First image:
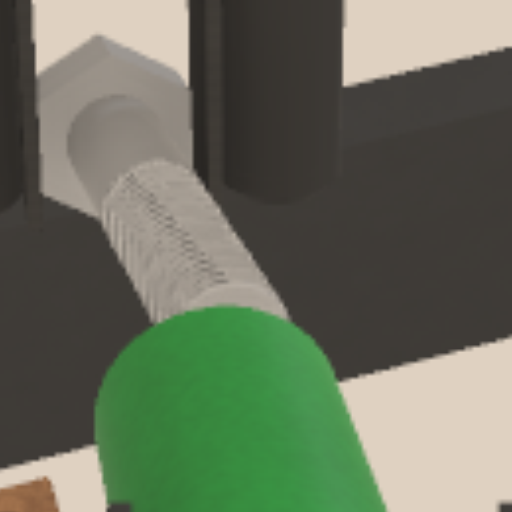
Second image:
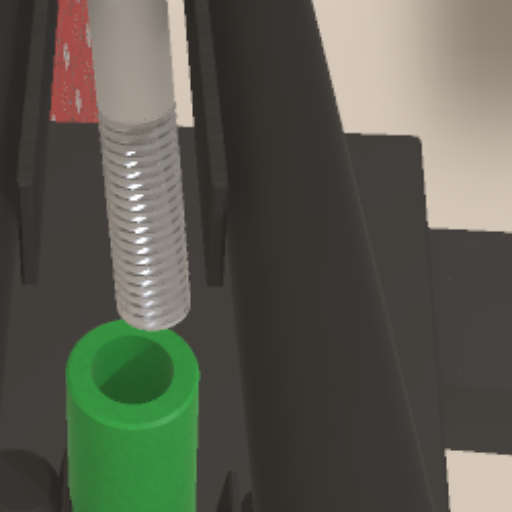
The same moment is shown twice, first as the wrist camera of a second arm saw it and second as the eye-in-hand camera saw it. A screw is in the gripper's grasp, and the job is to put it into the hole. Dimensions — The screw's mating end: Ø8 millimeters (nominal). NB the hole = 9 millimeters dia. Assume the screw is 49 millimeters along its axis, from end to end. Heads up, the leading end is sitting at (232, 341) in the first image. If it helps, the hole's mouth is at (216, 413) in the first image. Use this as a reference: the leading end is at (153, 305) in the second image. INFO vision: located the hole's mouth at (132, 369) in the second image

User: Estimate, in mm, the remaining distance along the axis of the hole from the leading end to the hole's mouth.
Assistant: 9 mm
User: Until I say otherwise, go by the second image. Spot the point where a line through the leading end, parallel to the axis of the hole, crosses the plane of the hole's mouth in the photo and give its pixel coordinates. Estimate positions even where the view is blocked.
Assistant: (153, 368)
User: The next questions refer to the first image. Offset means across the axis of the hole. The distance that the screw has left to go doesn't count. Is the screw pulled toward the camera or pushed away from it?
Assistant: pushed
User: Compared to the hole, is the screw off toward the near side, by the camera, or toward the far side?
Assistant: Toward the far side, 1 mm.
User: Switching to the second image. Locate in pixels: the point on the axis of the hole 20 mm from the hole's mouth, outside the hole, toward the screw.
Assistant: (132, 224)
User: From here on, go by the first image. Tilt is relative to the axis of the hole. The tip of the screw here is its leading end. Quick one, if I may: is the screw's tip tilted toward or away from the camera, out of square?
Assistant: Toward
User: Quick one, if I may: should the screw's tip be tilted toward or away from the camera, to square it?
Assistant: Away
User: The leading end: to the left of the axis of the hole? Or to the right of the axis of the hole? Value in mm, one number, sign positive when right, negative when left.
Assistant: 2
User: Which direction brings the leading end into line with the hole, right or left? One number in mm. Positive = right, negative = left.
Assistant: -2
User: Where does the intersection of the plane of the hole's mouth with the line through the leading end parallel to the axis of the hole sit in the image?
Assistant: (254, 411)
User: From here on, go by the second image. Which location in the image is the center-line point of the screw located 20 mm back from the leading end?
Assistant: (139, 142)
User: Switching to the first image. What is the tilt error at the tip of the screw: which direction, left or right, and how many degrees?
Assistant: Right, 5.6°
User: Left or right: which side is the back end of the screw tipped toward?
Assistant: Left
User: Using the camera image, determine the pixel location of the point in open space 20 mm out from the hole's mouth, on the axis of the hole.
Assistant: (174, 264)
